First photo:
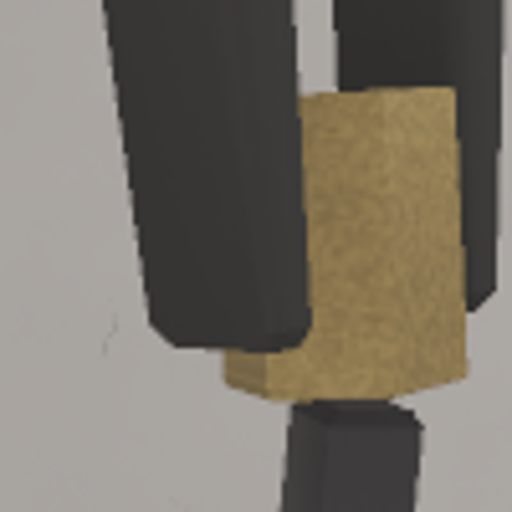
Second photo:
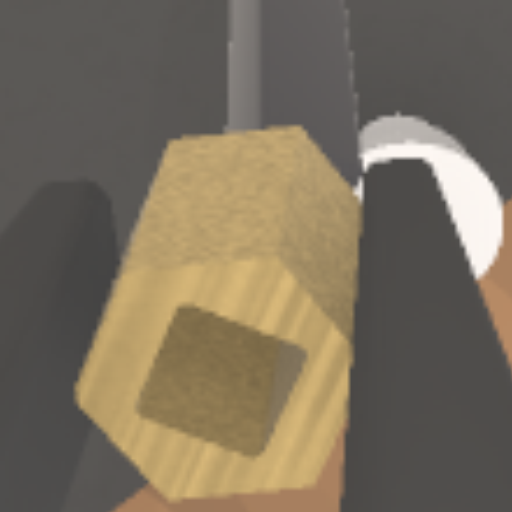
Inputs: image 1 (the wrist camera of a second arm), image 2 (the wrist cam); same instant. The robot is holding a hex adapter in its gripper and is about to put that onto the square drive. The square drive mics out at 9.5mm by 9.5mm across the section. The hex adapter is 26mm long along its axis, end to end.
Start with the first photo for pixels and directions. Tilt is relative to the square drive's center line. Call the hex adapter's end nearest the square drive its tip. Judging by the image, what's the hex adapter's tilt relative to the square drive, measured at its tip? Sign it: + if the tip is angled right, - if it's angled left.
8°
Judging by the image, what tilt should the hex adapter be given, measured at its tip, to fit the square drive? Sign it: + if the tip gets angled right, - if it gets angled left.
-8°
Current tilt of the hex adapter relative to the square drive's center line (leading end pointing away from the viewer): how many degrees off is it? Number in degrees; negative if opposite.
-1
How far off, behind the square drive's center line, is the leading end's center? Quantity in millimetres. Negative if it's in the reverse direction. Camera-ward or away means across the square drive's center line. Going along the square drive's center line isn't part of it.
-3.7
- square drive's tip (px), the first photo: (357, 401)
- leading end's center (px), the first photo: (345, 383)
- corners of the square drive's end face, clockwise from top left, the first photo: (300, 392), (379, 393), (415, 410), (334, 410)
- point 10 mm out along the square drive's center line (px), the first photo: (368, 292)
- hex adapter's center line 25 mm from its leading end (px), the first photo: (331, 100)
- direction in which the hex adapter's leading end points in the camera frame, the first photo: [0.05, 0.99, -0.12]
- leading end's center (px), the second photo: (252, 233)
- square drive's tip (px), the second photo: (293, 203)
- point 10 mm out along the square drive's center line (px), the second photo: (296, 265)
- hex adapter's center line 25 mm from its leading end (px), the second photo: (221, 377)
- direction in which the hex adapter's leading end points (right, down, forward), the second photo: [0.00, -0.39, 0.92]
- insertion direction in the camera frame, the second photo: [-0.08, -0.49, 0.87]
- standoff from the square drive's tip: 2.2 mm
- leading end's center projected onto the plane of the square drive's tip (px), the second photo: (252, 220)
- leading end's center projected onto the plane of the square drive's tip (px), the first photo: (342, 407)
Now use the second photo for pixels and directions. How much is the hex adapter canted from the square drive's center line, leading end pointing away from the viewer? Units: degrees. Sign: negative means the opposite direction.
7
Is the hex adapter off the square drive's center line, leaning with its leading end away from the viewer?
yes
